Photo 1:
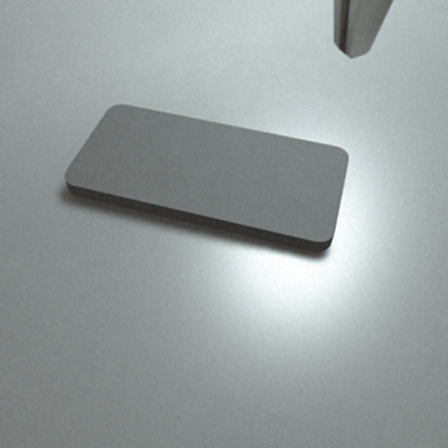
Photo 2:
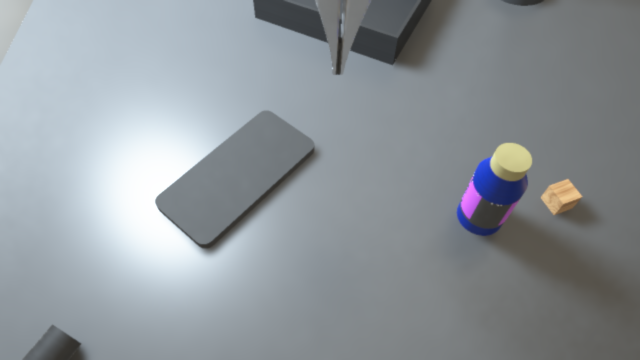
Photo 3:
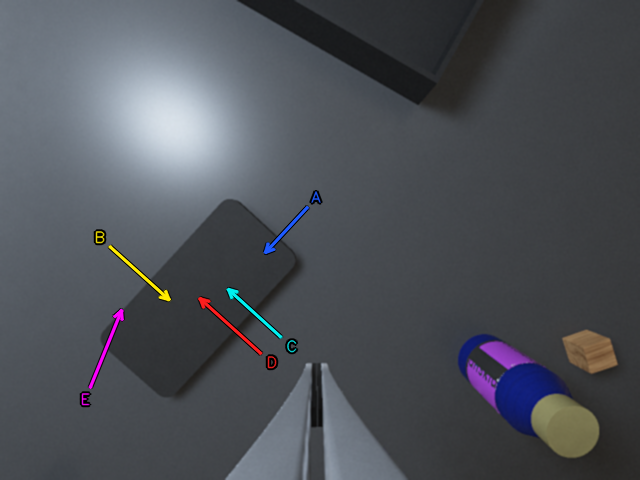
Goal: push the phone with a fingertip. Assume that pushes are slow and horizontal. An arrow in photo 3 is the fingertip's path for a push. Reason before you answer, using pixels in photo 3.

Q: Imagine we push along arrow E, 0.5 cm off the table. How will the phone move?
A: Center of mass: (199, 298)
Path: (90, 387) to (121, 310)
Looking along the push, its line passes 5.5 cm left of the center of mass.
Pushing on the left turns it clockwise.
Answer: It slides, and turns clockwise by about 15° (seen from above).
